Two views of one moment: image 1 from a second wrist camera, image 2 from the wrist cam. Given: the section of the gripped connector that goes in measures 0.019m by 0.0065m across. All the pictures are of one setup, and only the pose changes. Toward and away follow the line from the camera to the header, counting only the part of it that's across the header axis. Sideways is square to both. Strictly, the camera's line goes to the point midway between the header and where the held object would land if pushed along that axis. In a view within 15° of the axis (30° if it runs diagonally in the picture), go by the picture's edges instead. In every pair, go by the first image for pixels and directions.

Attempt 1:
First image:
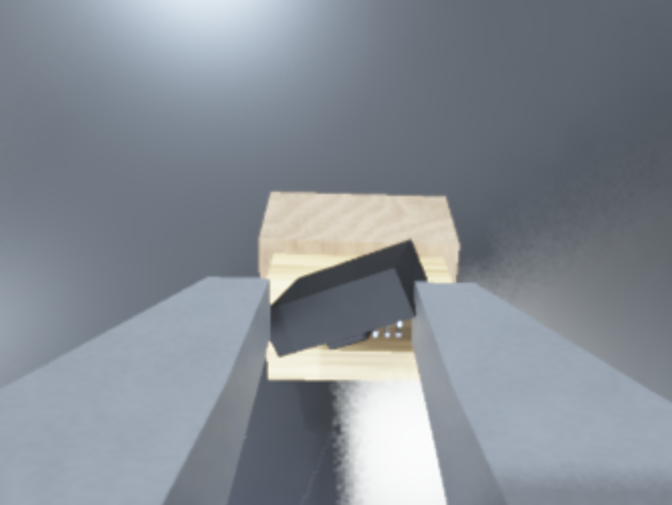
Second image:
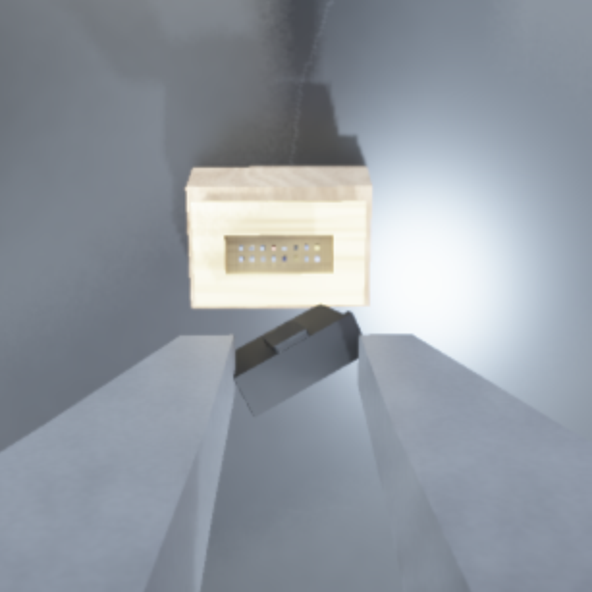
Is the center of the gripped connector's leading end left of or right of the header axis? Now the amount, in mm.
right, 0.8 mm
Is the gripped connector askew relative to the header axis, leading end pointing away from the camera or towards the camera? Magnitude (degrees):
away, 1°
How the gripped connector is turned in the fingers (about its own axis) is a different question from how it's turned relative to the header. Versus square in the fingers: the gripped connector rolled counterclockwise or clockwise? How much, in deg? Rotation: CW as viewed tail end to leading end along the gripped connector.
counterclockwise, 26°
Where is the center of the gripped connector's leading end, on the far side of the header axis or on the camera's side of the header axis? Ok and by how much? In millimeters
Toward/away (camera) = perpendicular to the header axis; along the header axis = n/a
camera's side, 14.2 mm
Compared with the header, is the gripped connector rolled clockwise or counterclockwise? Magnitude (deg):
counterclockwise, 25°
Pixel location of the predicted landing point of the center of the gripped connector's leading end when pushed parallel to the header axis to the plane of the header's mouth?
(360, 252)
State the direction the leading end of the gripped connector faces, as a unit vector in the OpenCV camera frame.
[0.25, -0.36, 0.90]

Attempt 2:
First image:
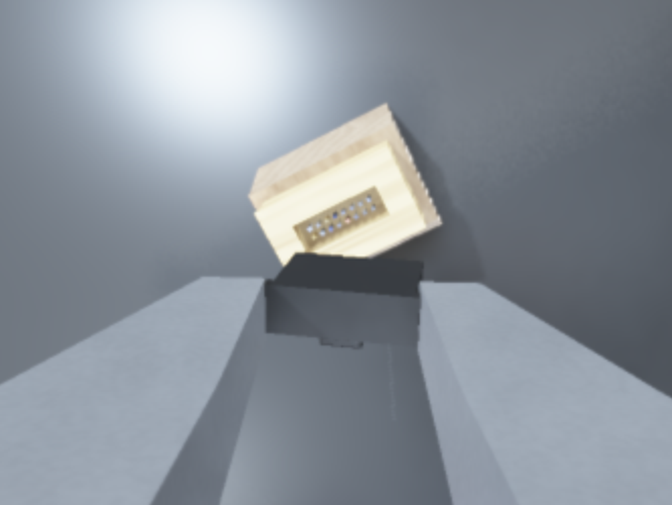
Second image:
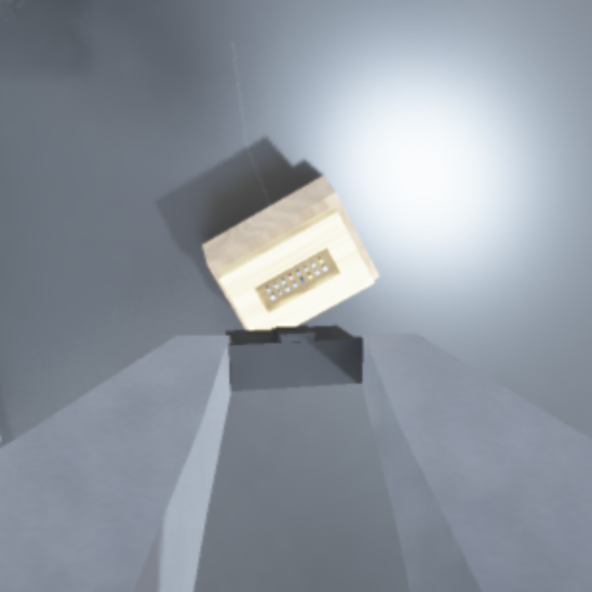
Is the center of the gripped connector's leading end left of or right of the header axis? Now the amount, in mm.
right, 5.2 mm
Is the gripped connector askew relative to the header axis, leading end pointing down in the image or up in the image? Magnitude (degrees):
up, 4°
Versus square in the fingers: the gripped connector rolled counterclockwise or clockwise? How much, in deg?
counterclockwise, 1°
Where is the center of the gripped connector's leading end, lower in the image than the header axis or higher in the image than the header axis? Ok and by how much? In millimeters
higher, 2.2 mm
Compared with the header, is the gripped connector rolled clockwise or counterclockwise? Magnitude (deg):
clockwise, 28°
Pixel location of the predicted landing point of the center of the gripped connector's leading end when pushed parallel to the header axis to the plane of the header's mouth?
(365, 210)
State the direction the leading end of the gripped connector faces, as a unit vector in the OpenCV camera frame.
[0.15, -0.38, 0.91]

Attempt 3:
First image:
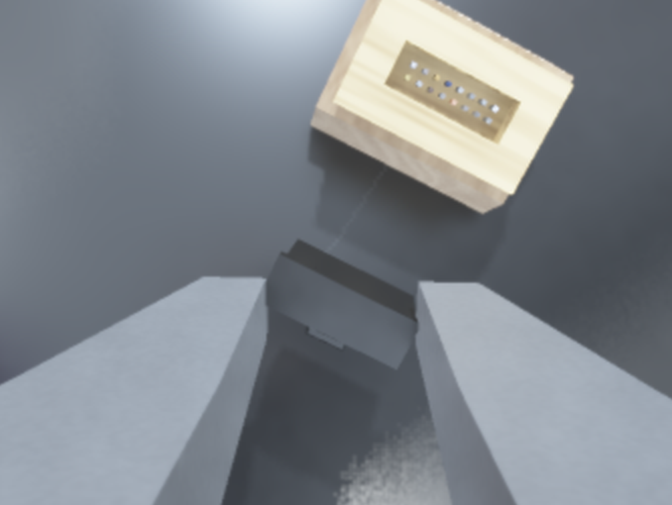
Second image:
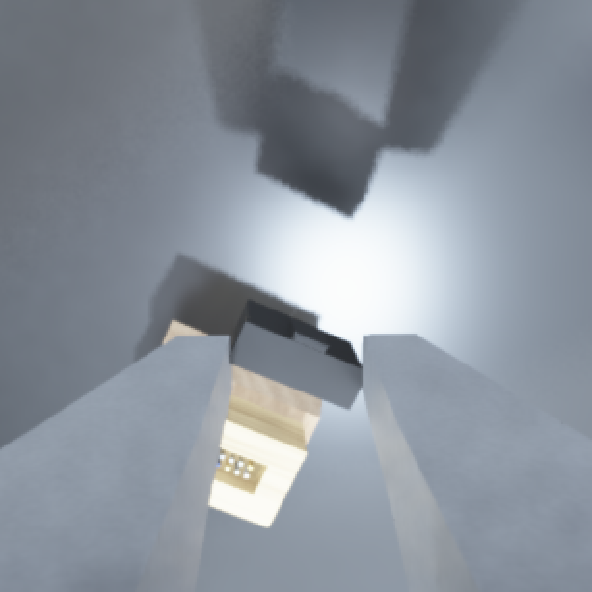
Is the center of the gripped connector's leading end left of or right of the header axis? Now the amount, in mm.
left, 15.9 mm
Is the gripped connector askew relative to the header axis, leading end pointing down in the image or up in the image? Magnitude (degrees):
down, 1°
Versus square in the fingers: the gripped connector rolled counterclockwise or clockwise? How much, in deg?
clockwise, 25°
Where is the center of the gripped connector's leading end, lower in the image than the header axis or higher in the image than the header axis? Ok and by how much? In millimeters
lower, 27.5 mm
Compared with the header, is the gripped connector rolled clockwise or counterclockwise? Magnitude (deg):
0°
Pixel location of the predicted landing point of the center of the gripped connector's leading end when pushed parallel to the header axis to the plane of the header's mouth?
(348, 272)
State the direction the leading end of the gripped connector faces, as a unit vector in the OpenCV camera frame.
[0.04, -0.25, 0.97]

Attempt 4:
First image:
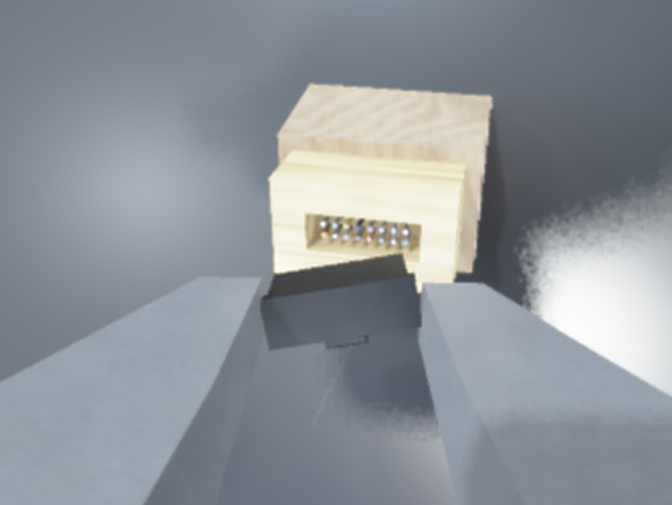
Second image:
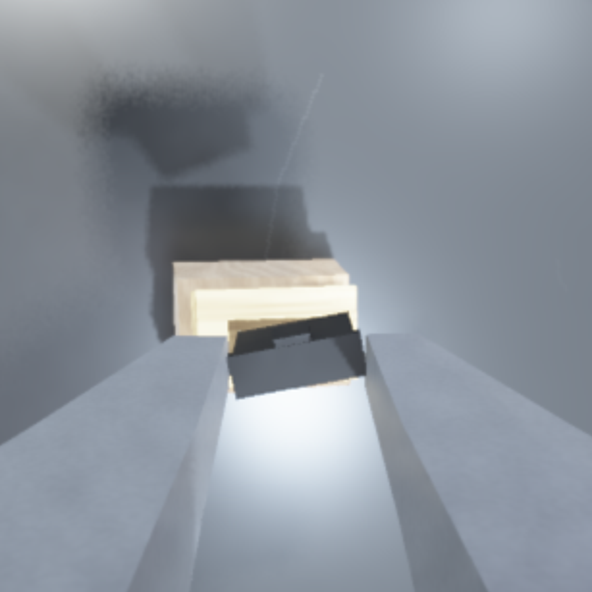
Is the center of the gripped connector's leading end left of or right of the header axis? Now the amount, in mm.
right, 0.1 mm
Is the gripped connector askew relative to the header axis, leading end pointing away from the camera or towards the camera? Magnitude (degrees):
away, 18°
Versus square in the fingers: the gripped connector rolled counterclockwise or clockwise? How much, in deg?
counterclockwise, 11°
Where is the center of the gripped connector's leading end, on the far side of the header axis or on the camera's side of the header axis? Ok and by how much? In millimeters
far side, 0.2 mm
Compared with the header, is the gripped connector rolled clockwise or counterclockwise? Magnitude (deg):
counterclockwise, 11°
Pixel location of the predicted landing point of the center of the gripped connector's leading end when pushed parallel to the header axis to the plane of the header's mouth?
(362, 238)
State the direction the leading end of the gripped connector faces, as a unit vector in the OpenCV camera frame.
[-0.03, -0.29, 0.96]

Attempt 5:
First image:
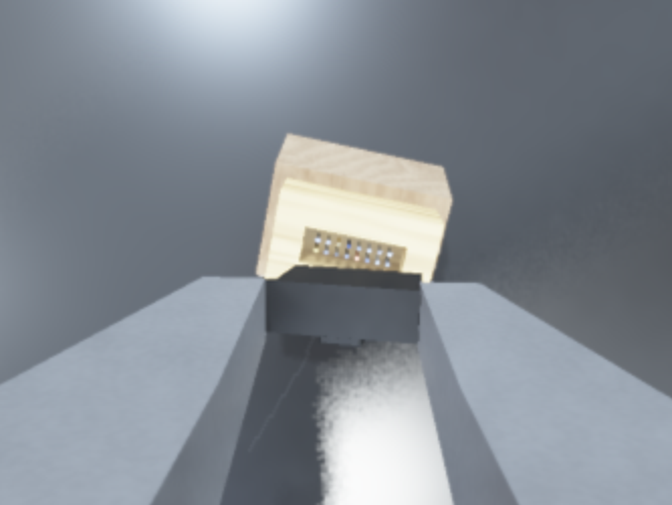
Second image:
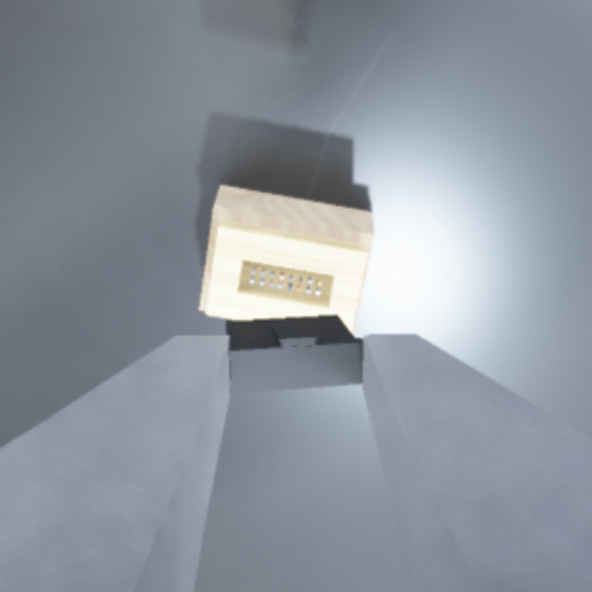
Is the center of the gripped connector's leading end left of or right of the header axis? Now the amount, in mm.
right, 0.8 mm
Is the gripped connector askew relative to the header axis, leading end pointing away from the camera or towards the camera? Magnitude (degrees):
away, 7°
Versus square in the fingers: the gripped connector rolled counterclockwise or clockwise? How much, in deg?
clockwise, 1°
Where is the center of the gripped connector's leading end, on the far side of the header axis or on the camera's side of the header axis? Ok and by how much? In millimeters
camera's side, 2.9 mm
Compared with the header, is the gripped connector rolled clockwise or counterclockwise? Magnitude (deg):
counterclockwise, 10°
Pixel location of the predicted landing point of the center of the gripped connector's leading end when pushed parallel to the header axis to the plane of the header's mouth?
(356, 239)
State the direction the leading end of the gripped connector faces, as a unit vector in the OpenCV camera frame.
[0.14, -0.21, 0.97]

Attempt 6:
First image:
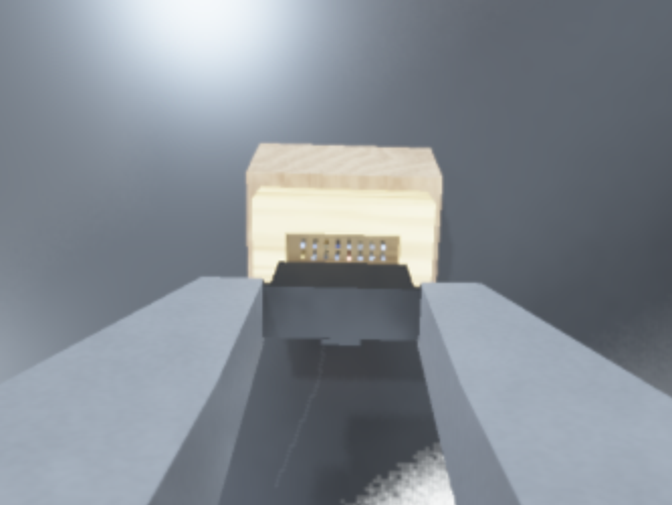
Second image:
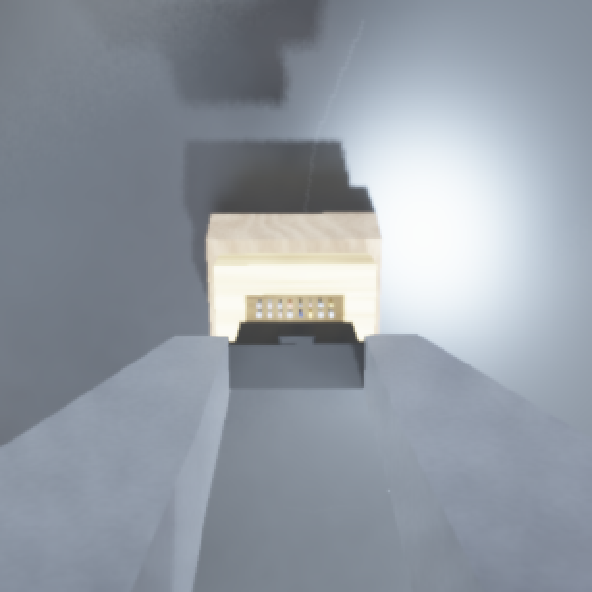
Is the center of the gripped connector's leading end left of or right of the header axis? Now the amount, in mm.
0.0 mm
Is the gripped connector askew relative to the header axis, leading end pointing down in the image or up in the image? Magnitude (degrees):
0°
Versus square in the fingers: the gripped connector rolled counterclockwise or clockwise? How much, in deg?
0°
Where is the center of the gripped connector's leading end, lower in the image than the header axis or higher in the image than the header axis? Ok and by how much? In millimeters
0.0 mm
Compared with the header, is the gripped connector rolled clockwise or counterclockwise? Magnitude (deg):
0°
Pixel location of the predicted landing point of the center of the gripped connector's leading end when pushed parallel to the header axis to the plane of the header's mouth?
(343, 254)
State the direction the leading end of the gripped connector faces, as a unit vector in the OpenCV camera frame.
[-0.03, -0.29, 0.96]
